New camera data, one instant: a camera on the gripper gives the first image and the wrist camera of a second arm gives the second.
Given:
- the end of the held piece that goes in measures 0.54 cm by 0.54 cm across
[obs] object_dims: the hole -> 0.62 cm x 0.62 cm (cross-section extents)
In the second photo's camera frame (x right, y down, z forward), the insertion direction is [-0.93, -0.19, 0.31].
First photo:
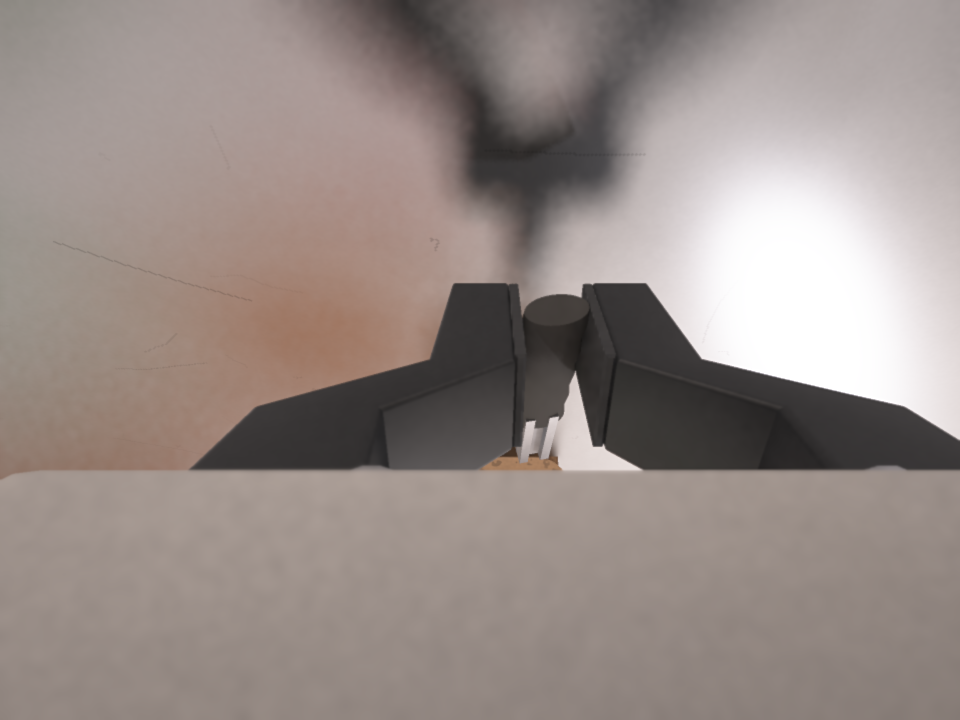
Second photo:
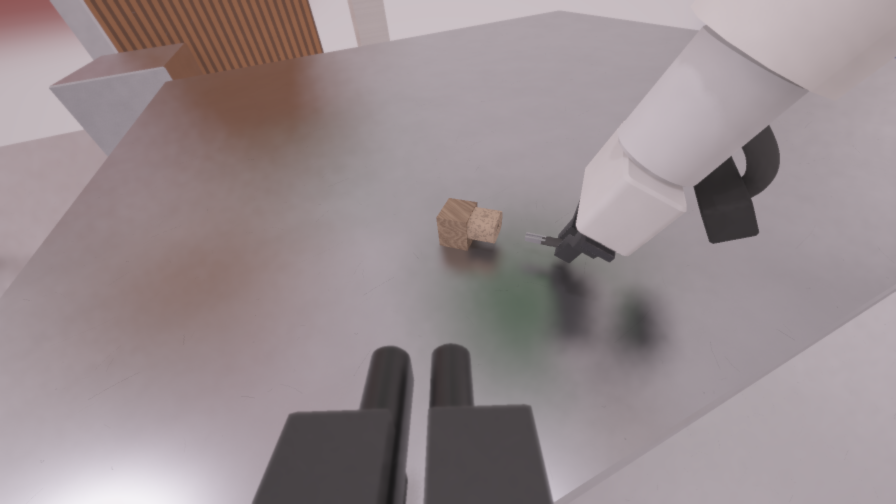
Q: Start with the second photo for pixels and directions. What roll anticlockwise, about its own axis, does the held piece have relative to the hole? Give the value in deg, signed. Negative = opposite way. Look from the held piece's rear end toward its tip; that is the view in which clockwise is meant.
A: 11
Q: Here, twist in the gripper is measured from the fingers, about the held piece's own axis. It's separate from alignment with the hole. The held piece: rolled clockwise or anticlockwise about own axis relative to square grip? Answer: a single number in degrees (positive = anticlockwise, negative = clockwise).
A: 11
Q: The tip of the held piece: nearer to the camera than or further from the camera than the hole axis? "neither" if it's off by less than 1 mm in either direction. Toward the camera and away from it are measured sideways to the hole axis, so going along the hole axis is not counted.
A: nearer
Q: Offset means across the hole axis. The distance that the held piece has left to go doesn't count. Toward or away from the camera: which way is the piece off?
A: Toward the camera
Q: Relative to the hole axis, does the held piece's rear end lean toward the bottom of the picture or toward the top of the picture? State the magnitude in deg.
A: down, 1°
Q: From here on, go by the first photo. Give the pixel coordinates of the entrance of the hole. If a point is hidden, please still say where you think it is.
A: (501, 507)
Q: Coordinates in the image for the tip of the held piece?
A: (530, 448)
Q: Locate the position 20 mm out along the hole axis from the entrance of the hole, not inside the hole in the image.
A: (505, 472)
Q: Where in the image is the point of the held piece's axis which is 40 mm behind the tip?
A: (555, 317)
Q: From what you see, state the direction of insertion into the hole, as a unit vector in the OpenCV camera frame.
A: [0.00, 0.53, 0.85]
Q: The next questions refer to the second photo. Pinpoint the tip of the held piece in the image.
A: (525, 236)
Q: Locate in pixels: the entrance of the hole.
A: (498, 225)
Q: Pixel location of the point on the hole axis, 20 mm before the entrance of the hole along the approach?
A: (521, 229)
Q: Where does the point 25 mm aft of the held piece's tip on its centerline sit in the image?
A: (555, 242)
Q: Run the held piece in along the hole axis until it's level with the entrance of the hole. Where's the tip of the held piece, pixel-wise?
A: (497, 231)
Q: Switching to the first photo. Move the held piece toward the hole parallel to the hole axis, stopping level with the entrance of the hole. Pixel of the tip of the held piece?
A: (522, 494)
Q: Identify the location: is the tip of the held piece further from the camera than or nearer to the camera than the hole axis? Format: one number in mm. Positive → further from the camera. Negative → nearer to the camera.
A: 4
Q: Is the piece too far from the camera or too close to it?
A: Too far from the camera, by 4 mm.
